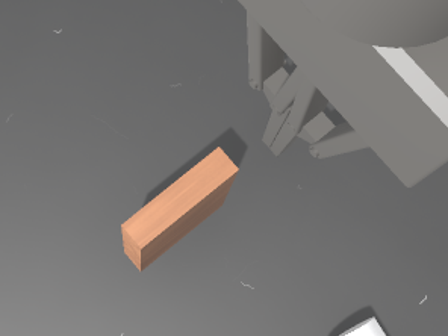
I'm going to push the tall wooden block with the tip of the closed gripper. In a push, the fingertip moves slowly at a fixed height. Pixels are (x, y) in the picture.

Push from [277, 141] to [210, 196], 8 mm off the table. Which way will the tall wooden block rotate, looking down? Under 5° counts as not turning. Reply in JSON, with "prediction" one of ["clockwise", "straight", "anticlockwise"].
{"prediction": "straight"}
